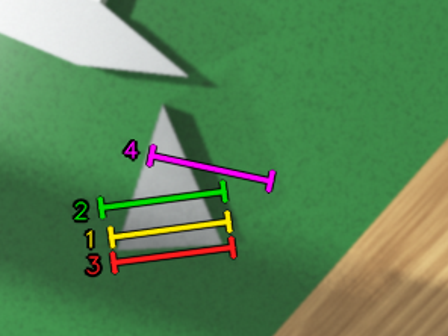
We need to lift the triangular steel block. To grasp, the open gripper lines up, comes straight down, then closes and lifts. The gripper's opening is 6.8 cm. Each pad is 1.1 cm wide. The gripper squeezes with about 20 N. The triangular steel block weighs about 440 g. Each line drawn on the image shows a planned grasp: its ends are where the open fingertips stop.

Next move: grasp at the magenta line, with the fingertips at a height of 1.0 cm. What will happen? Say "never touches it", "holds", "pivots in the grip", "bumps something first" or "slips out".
bumps something first
